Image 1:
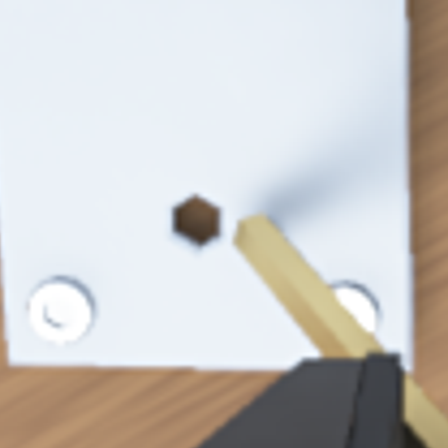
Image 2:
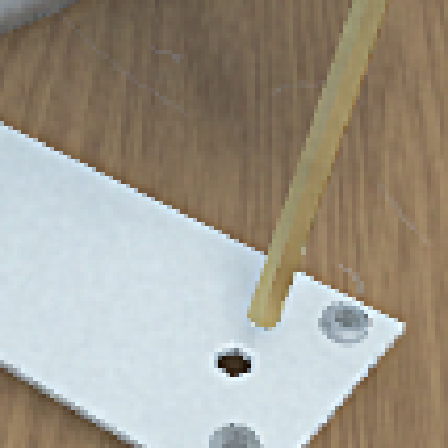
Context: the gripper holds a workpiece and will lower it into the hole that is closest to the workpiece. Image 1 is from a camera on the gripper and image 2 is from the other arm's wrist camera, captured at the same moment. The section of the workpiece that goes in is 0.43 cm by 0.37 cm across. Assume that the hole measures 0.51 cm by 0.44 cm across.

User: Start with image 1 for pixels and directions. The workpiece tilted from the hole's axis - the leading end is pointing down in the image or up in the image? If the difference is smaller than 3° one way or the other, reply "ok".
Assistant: ok
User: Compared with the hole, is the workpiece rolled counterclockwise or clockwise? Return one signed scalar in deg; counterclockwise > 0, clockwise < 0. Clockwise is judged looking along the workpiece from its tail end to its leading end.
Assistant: -18
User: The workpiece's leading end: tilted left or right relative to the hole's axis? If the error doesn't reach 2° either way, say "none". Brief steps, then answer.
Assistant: Leading end at (254, 235)
30 mm back along its center line: (347, 344)
If it were straight, that would be at (181, 348)
The difference has a component of 159.9 px right
At about 13.76 px/mm, that's 159.9 / 13.76 = 11.6 mm
Its tail end leans asin(11.6 / 30) = 23° that way, so its leading end points left
Answer: left
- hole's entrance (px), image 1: (196, 222)
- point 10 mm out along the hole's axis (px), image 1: (171, 255)
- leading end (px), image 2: (262, 321)
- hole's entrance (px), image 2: (233, 358)
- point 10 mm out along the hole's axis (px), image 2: (240, 301)
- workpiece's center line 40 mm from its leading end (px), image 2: (364, 22)
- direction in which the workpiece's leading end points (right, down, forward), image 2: [-0.24, 0.90, 0.36]
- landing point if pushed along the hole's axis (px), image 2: (260, 334)
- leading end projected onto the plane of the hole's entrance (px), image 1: (259, 228)
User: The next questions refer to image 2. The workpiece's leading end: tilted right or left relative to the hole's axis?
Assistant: left
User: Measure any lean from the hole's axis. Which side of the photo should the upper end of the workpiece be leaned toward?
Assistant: The left.
